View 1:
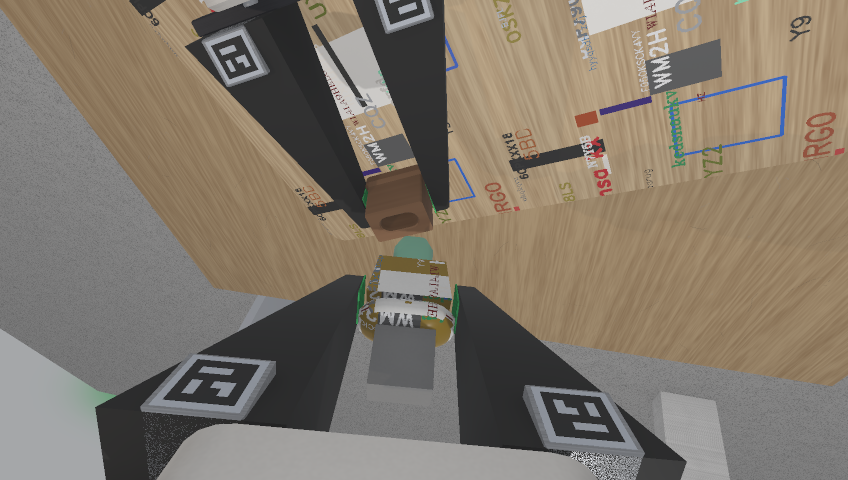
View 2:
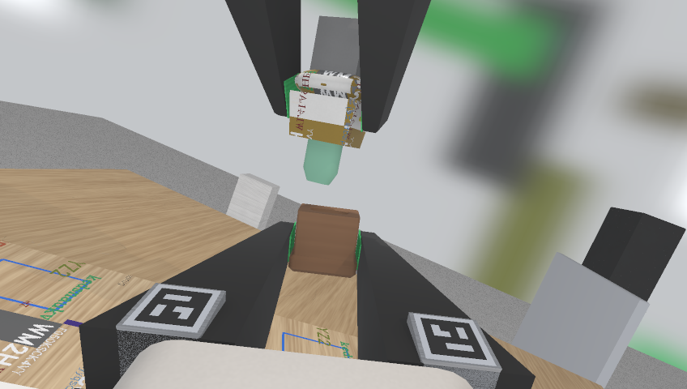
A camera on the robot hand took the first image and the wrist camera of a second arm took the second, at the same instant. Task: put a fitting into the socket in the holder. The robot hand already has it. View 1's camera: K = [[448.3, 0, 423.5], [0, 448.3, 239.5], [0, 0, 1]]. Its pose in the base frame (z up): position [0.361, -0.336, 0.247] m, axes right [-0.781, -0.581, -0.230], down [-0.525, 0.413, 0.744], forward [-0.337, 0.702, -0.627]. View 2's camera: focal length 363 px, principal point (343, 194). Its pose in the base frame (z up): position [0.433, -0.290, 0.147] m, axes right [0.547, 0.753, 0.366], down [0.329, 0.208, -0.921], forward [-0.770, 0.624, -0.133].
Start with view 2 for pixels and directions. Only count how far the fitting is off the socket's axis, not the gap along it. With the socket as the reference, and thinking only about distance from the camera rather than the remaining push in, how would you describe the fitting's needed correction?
Closer to the camera

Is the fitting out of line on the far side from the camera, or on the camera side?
On the far side from the camera, 2 mm.

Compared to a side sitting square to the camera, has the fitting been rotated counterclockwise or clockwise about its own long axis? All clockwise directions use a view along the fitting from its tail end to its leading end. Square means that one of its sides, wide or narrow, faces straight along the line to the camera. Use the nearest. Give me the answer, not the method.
clockwise

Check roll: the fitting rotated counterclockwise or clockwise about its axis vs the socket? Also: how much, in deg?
clockwise, 23°

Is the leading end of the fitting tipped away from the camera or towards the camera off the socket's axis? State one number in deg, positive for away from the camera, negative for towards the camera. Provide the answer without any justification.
0

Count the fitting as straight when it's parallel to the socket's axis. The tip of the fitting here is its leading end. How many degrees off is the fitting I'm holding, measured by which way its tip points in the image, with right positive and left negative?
-4°
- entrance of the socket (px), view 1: (399, 222)
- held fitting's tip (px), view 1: (414, 240)
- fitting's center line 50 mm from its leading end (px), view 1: (404, 343)
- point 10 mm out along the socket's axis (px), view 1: (398, 238)
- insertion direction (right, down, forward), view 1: [0.00, -0.71, 0.70]
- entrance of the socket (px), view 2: (329, 210)
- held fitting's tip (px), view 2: (317, 182)
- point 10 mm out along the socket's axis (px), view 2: (332, 188)
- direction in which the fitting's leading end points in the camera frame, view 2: [-0.19, 0.97, 0.14]
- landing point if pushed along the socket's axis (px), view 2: (314, 207)
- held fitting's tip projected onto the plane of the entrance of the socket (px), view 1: (415, 222)
